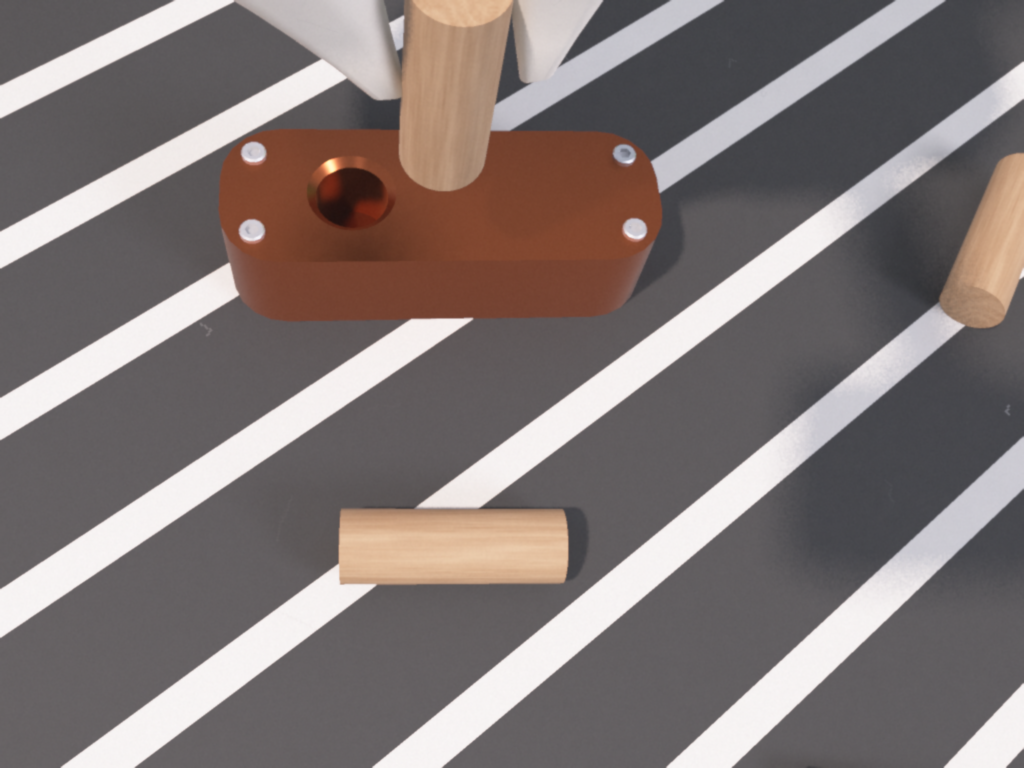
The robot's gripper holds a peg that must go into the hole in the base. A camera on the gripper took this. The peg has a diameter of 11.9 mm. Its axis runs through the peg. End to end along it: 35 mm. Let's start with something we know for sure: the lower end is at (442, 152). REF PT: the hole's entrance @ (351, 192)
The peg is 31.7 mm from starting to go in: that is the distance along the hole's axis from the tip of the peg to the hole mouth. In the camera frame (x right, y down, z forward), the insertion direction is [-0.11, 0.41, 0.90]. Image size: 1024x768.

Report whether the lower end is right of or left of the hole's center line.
Right
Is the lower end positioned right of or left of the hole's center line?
Right
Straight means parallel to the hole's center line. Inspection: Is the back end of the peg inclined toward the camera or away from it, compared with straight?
The back end is inclined 5.4° toward the camera.
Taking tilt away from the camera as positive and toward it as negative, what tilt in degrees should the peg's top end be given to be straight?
+5.4°
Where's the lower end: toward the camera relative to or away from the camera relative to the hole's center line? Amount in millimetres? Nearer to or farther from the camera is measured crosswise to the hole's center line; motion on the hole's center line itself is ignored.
Toward, 14 mm
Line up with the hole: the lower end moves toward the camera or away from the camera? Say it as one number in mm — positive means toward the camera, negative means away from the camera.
-14
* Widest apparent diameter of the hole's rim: 73 px
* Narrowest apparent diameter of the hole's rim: 60 px
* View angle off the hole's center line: 34.2°
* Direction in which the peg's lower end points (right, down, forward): [-0.12, 0.33, 0.94]
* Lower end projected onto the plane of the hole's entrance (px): (431, 269)
